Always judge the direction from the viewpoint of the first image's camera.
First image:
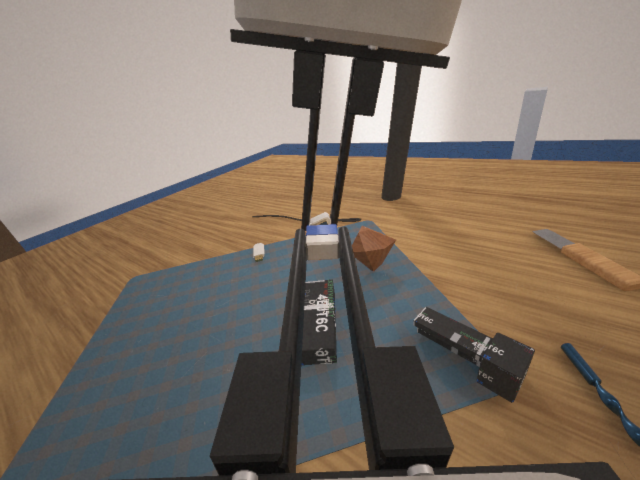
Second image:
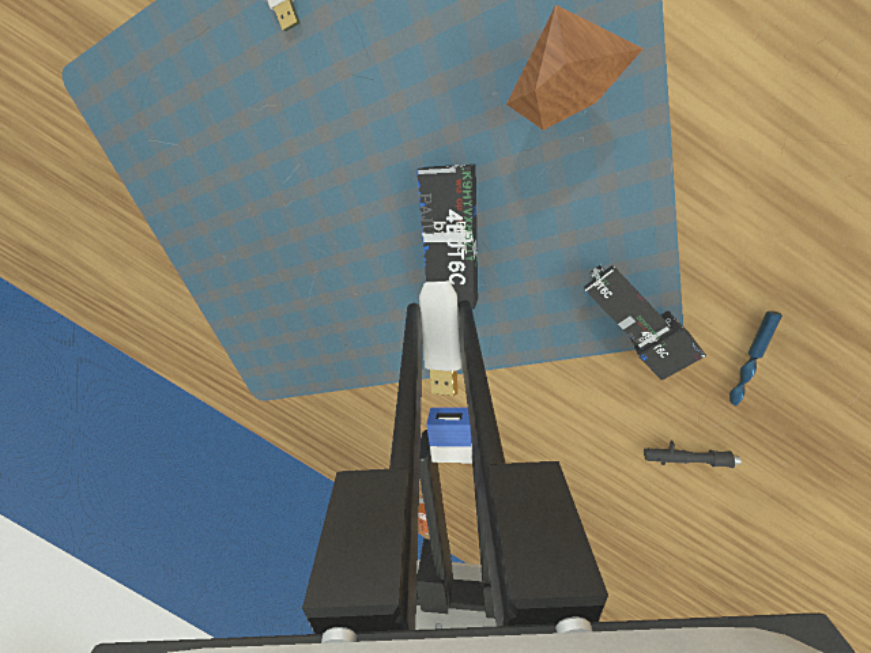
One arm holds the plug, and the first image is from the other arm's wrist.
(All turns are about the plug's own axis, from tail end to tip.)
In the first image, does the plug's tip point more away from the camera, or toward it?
Toward
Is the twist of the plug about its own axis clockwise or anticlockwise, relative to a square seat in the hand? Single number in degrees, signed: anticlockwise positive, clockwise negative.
+31
